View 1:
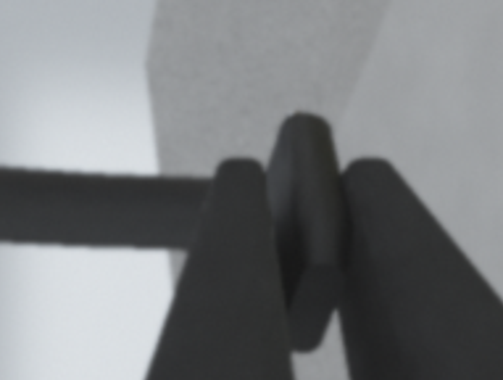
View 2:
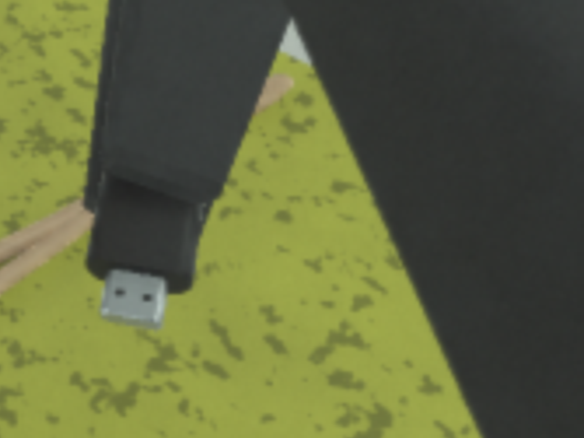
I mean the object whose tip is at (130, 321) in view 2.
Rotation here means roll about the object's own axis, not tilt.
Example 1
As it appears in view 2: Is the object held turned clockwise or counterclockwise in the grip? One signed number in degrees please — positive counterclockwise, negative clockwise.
14
